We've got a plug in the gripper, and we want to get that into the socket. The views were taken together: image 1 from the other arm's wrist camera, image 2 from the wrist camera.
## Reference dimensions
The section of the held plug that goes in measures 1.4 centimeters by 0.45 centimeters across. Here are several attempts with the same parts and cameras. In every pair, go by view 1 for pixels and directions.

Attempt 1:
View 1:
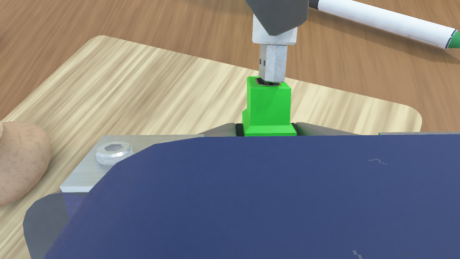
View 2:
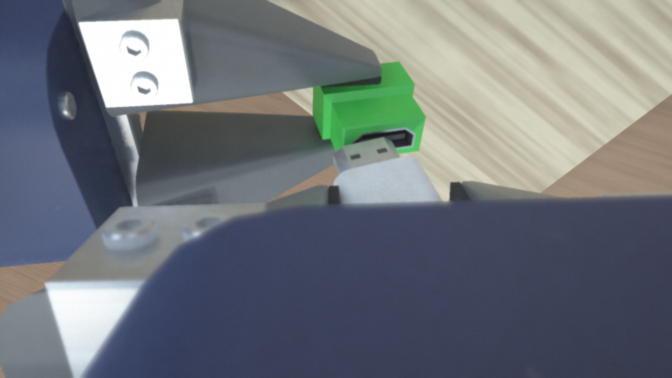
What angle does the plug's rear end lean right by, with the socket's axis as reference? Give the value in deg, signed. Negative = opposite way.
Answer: 3
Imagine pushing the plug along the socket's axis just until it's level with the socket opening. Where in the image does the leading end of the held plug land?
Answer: (269, 84)

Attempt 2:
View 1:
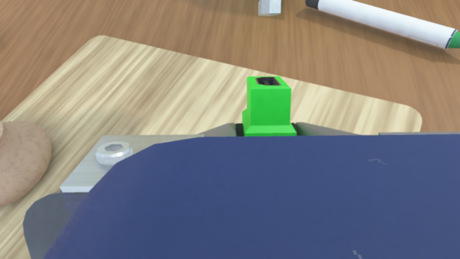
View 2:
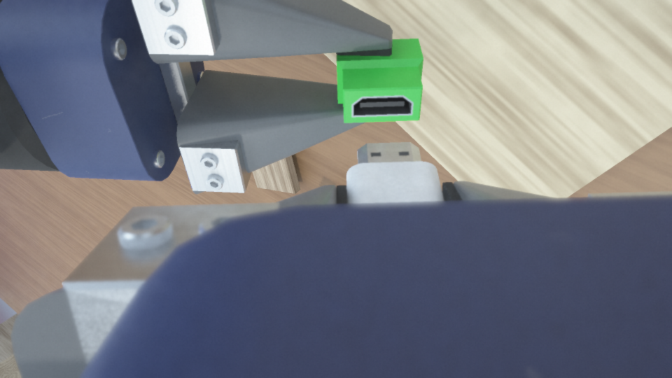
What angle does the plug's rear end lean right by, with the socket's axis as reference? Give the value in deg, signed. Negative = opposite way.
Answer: 0
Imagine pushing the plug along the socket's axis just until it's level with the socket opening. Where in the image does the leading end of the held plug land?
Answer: (267, 81)

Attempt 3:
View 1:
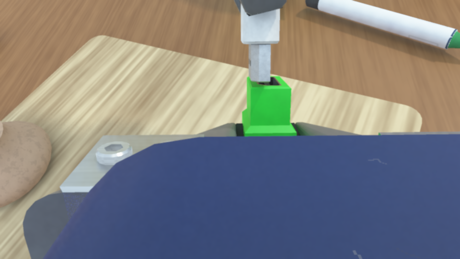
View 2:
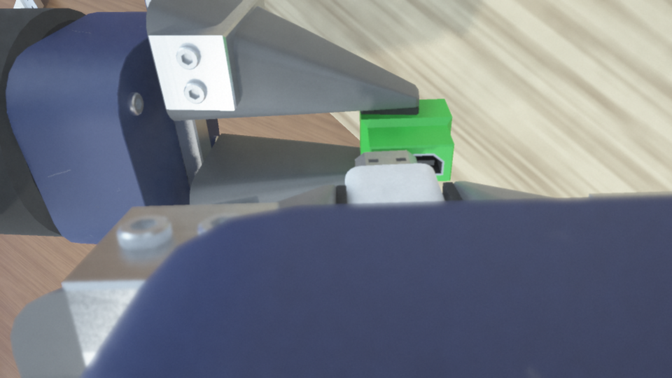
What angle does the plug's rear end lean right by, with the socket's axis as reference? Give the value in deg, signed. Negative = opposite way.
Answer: 0
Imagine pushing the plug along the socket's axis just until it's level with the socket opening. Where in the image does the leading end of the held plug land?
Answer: (258, 85)

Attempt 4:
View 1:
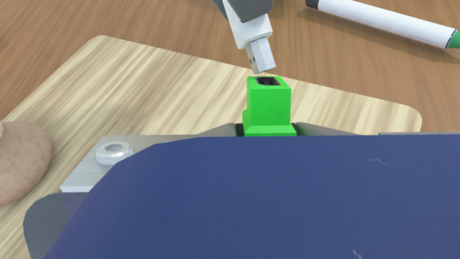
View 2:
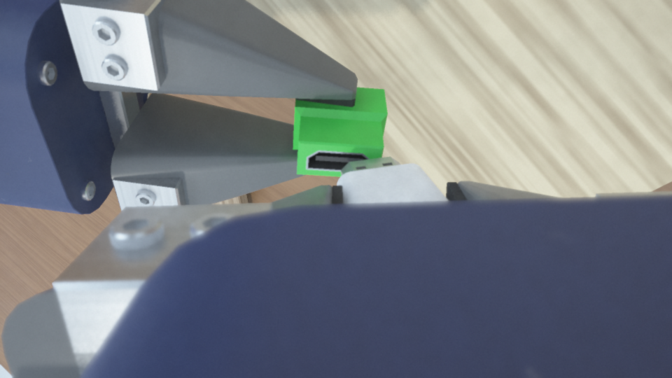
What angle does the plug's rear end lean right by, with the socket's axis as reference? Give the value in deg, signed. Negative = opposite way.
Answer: -19
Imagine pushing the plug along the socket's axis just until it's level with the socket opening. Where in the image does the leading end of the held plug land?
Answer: (263, 77)

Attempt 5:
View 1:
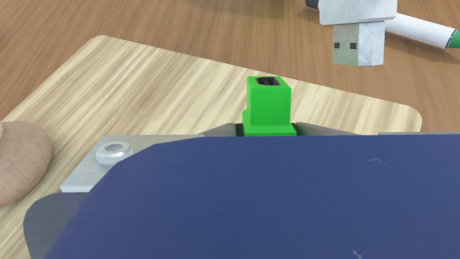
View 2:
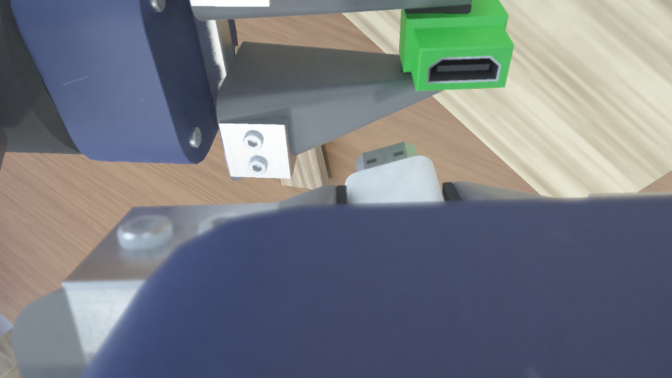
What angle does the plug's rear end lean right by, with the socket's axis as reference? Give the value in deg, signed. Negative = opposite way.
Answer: -4
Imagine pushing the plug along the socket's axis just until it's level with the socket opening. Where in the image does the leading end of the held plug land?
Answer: (350, 91)
